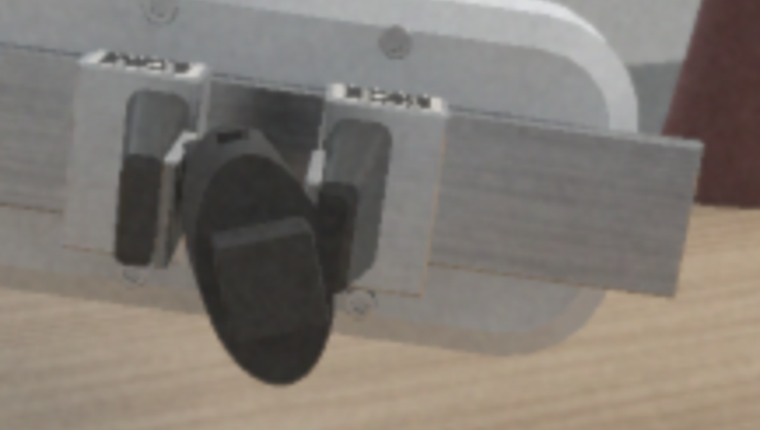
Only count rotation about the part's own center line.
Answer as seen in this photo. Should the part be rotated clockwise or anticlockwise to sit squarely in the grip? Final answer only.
Clockwise

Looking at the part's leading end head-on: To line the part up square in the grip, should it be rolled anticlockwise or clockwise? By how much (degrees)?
Clockwise, 18°

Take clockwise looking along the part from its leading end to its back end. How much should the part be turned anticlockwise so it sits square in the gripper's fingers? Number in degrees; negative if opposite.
-18
